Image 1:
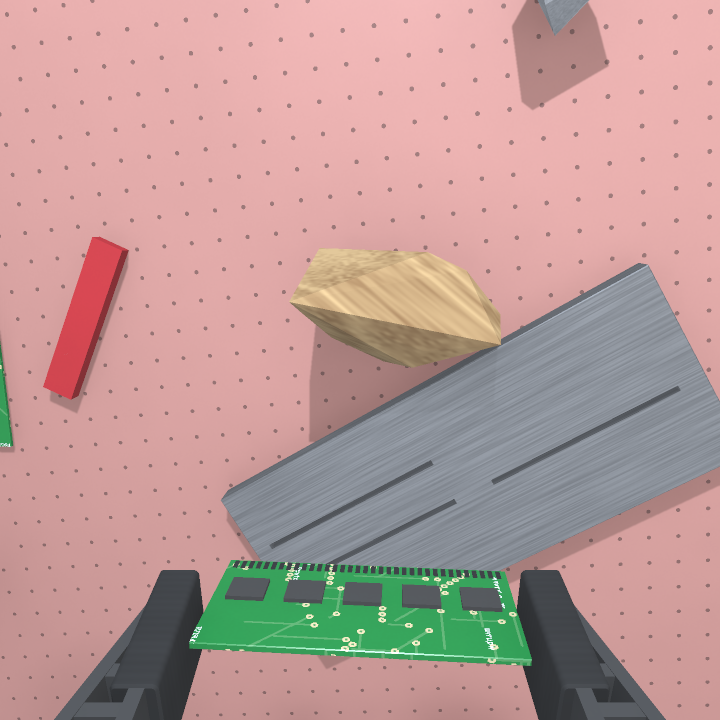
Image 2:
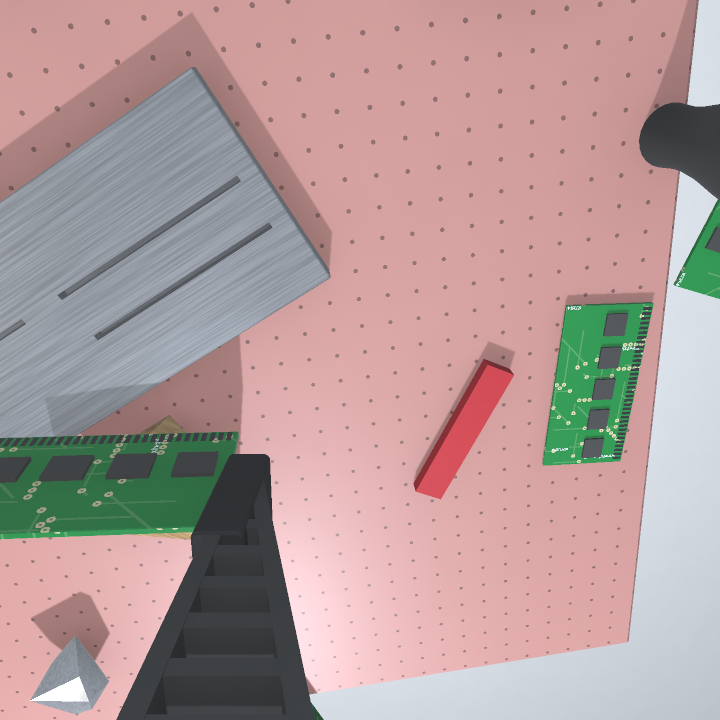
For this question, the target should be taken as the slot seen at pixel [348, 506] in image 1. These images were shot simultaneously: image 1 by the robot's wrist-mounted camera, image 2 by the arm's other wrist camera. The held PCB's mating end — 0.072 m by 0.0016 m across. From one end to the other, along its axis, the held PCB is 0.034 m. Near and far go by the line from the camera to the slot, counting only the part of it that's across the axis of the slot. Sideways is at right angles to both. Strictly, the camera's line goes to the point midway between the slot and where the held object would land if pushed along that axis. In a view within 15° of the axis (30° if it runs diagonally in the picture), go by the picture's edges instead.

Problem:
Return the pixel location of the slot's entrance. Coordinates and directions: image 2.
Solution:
x=181, y=282
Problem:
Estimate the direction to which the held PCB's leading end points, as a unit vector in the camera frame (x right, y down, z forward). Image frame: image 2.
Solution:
[-0.06, -0.44, 0.90]
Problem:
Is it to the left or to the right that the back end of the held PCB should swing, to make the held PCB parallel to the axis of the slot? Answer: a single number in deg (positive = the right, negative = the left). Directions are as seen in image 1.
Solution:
-2
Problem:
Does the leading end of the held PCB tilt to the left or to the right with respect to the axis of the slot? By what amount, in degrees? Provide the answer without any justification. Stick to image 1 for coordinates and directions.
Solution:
2° left
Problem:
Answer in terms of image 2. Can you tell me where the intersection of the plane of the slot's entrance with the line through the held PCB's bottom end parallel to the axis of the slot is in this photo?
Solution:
x=149, y=329
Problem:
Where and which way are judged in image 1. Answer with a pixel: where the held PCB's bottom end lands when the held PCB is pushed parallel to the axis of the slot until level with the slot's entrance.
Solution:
x=382, y=466
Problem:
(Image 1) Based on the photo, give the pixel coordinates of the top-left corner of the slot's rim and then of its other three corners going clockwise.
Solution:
x=271, y=543, x=428, y=461, x=431, y=466, x=274, y=548
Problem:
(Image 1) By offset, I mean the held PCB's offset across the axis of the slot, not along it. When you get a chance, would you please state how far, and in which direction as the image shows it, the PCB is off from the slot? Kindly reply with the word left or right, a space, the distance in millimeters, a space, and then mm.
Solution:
right 9.3 mm
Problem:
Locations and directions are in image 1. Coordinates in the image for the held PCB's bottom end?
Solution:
x=366, y=567
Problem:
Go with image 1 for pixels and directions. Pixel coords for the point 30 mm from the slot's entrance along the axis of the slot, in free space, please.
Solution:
x=338, y=545
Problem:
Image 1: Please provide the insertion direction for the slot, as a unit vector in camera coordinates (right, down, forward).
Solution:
[0.10, -0.21, 0.97]
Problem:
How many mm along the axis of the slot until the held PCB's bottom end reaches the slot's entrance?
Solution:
70.1 mm
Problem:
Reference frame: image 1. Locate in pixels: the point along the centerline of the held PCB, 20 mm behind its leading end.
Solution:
x=361, y=613
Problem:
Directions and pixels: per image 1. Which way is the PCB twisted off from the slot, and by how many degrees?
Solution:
Clockwise, 32°
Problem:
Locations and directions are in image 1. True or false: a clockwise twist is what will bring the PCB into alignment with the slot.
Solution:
False
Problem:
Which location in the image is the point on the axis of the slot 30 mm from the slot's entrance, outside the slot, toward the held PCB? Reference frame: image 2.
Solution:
x=164, y=314
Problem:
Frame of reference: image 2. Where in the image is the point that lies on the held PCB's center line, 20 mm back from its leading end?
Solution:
x=58, y=489
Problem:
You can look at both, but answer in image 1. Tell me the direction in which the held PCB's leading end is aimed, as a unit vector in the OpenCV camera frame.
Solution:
[0.06, -0.20, 0.98]
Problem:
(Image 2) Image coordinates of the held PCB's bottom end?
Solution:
x=89, y=437
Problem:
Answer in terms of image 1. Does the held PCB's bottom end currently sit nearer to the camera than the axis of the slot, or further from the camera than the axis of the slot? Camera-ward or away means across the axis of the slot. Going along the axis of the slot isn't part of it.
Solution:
Nearer
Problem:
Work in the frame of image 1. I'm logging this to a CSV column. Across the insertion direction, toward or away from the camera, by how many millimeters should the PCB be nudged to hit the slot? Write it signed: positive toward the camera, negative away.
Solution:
-18.5
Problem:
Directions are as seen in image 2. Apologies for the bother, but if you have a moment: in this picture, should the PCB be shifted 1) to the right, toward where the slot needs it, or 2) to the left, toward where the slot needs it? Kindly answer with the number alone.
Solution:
1
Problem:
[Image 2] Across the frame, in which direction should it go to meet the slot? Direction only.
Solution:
right
